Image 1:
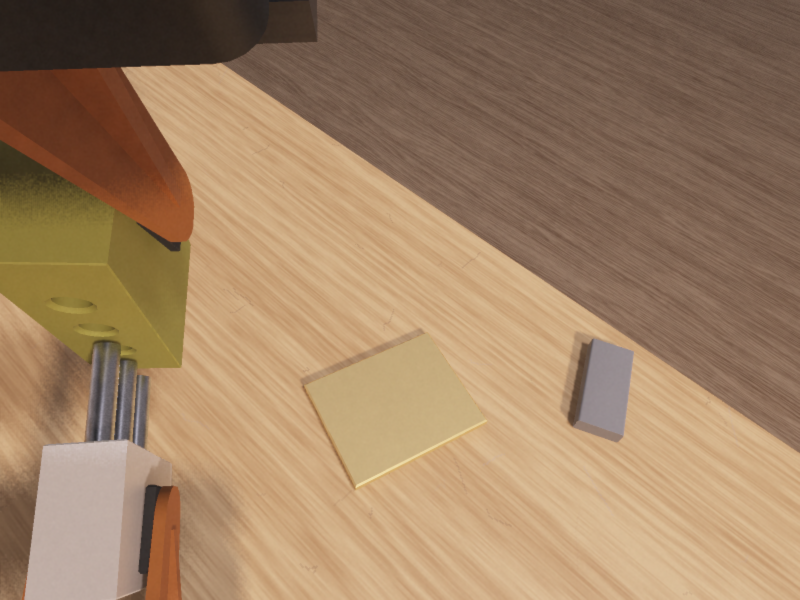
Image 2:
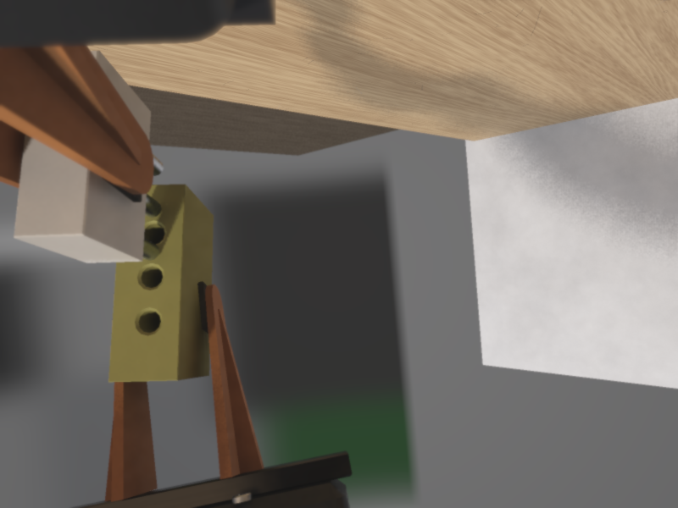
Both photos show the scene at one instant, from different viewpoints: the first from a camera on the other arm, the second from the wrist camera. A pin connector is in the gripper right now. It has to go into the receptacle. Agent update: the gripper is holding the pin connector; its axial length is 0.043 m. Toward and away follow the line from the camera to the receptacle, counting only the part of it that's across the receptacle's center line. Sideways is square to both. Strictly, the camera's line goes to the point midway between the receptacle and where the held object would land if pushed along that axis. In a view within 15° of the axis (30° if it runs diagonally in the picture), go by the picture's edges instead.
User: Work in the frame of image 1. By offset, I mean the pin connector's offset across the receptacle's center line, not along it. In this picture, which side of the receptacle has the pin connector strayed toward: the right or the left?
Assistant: It has strayed toward the right.

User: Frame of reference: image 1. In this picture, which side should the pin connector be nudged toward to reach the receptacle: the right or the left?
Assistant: It should be nudged toward the left.

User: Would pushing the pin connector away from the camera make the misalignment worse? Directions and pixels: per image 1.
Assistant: Yes

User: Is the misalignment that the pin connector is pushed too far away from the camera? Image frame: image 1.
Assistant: Yes
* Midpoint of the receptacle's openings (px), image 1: (96, 330)
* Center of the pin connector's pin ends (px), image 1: (125, 363)
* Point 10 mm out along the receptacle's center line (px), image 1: (89, 385)
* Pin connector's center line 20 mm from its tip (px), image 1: (117, 462)
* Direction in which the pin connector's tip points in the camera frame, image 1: [-0.09, -0.93, 0.35]
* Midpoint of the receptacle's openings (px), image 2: (150, 276)
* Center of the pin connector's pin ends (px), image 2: (153, 209)
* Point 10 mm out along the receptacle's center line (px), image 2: (135, 270)
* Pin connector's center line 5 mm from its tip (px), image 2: (145, 203)
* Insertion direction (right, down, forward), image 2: [0.01, 0.19, 0.98]
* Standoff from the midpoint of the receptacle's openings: 1 mm
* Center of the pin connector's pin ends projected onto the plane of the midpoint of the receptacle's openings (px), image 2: (154, 210)
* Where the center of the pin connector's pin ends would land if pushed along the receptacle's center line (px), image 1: (125, 359)

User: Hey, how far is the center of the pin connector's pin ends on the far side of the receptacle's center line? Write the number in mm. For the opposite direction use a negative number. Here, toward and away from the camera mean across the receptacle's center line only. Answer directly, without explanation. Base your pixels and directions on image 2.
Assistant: 10

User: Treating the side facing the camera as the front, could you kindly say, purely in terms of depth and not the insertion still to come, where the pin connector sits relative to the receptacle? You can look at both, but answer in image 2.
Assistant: Behind it
